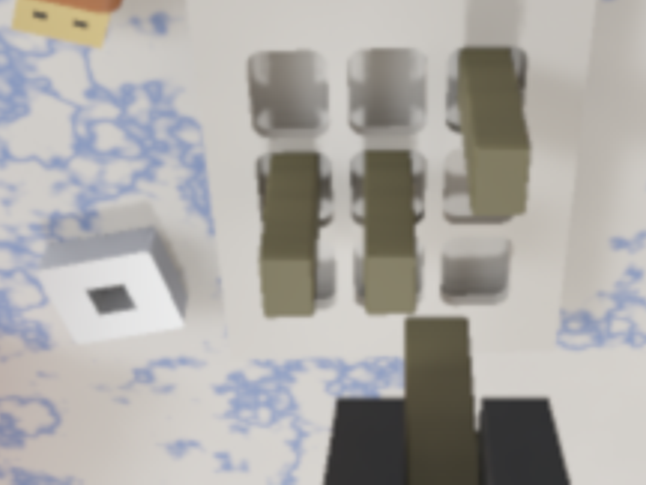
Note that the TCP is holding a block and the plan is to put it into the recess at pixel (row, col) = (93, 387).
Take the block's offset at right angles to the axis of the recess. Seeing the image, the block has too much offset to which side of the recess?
The right

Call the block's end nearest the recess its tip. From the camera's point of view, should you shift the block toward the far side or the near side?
The near side

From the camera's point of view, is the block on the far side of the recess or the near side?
The far side

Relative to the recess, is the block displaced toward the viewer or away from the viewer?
Away from the viewer
